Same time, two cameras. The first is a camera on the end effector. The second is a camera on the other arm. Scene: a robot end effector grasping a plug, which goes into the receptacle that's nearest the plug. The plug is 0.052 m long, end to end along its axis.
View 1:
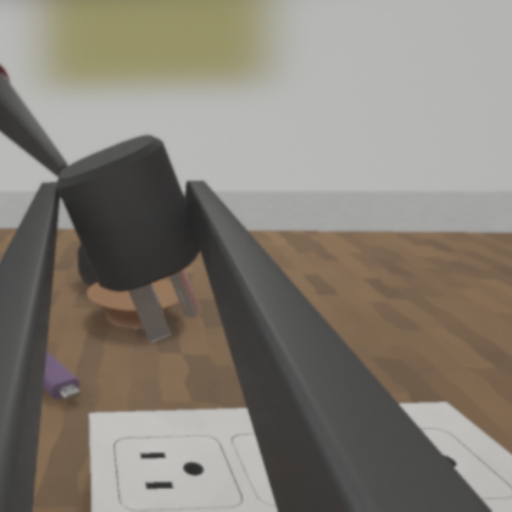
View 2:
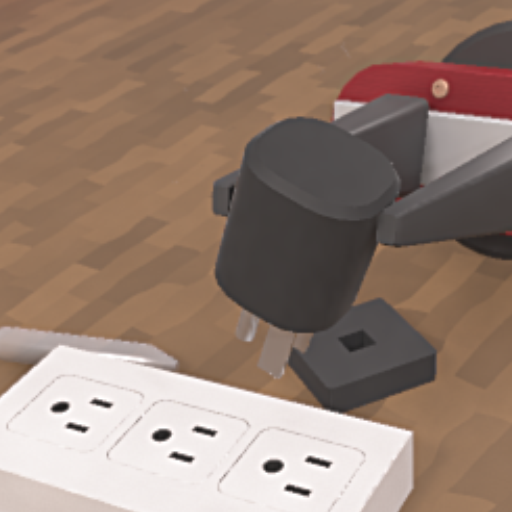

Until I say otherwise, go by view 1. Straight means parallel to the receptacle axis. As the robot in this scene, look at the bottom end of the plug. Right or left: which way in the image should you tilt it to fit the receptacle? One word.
left
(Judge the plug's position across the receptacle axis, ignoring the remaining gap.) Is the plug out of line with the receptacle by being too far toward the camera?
No
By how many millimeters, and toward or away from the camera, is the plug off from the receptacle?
5 mm away from the camera.
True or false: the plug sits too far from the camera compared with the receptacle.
True
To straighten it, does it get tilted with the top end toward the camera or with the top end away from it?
Top away
